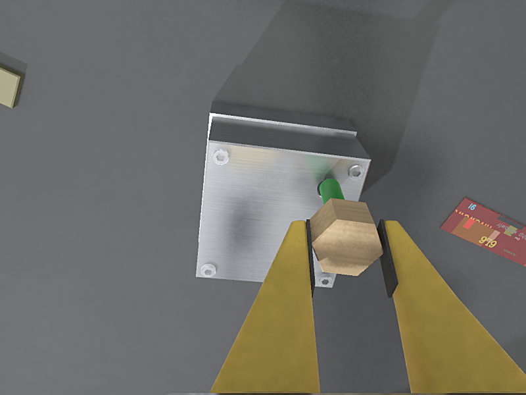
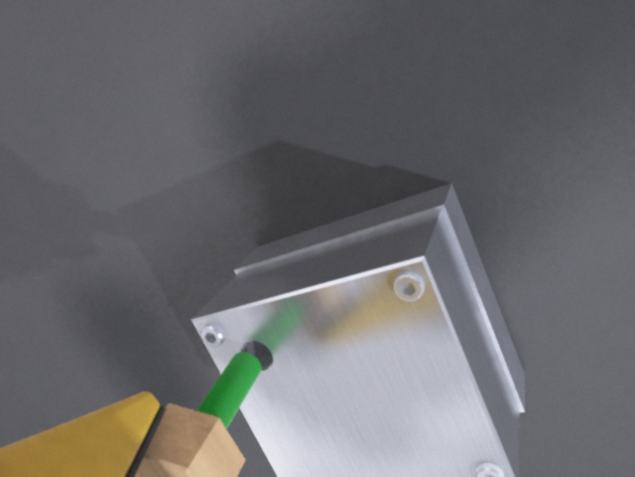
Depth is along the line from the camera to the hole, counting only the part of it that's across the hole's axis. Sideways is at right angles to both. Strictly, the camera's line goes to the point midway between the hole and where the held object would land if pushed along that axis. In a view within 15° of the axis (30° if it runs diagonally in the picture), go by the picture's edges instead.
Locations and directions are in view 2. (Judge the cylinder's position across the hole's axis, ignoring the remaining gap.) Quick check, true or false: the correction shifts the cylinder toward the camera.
True
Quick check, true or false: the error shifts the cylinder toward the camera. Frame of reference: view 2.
False
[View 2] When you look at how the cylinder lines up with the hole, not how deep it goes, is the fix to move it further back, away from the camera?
No
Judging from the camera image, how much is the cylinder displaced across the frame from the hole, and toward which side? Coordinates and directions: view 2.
0.8 mm toward the left
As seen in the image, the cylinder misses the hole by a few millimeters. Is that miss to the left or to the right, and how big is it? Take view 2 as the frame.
To the left, 0.8 mm
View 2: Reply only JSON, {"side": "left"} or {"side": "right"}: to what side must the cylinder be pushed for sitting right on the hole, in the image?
{"side": "right"}
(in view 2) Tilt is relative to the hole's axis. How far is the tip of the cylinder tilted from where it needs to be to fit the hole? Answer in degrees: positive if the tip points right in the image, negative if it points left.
-3°
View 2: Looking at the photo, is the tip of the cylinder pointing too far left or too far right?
It's pointing too far left.
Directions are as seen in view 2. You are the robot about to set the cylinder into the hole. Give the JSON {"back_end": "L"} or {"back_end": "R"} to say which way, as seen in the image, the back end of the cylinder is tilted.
{"back_end": "R"}
